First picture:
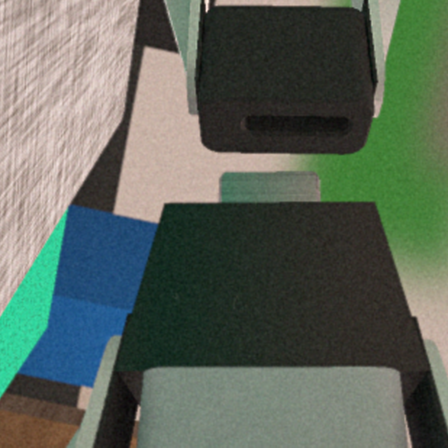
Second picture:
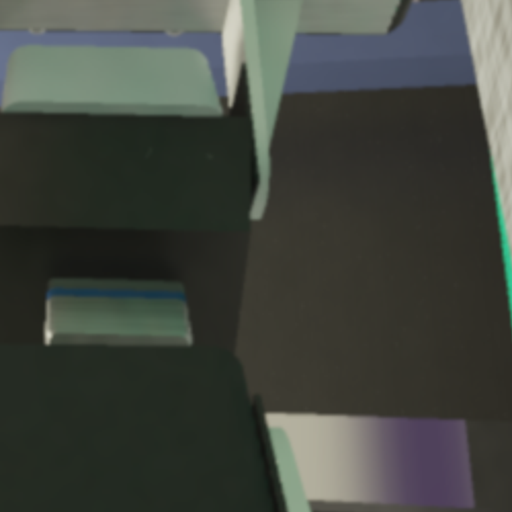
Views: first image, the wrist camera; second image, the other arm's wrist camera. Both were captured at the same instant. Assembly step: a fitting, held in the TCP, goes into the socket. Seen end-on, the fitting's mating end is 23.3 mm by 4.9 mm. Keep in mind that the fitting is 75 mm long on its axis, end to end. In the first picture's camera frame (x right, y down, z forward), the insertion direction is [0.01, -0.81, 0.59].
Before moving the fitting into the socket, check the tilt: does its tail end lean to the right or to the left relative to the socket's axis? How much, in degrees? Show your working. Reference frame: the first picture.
Tip at [269, 176]
50 mm back along its center line: [271, 406]
If it were straight, that would be at [269, 406]
The difference has a component of 1.7 px to the right
At about 5.25 px/mm, that's 1.7 / 5.25 = 0.3 mm
Its tail end leans asin(0.3 / 50) = 0° that way
Answer: 0°
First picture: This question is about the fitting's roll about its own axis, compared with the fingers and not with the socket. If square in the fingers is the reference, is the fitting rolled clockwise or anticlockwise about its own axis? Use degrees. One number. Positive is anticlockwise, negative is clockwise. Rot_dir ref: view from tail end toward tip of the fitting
+1
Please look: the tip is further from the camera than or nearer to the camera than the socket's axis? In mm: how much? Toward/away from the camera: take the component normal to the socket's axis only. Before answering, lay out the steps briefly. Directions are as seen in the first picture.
The first picture: tip at [269, 176], socket at [296, 126]
The second picture: tip at [118, 345], socket at [76, 396]
Let g be the gap along the axis, d the offset away from the first picture's camera, and s the offset to the right in the first picture
s ≈ -6.8 mm
In the first picture it looks 11.6 mm out along the axis: 0.83 g + 0.55 d + 0.01 s = 11.6
In the second picture it looks 7.9 mm out along the axis: 0.7 g - 0.71 d + 0.03 s = 7.9
Solving: g = 13.1 mm, d = 1.5 mm
Answer: Further, 1.5 mm
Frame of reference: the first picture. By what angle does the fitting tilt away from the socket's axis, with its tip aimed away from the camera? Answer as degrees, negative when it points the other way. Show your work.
Tip at [269, 176]
50 mm back along its center line: [271, 406]
If it were straight, that would be at [269, 406]
The difference has a component of 0.5 px nearer to the camera
At about 1.13 px/mm, that's 0.5 / 1.13 = 0.4 mm
Its tail end leans asin(0.4 / 50) = 0° that way
Answer: 0
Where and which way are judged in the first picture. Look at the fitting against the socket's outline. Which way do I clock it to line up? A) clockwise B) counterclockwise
A
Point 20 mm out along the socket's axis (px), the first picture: [299, 200]
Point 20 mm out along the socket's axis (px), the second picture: [76, 308]
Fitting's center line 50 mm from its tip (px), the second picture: [108, 177]
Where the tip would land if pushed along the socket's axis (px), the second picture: [121, 406]
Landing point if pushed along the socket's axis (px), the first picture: [268, 130]
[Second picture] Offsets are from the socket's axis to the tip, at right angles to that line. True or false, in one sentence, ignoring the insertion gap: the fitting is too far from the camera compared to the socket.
True, it is too far from the camera.
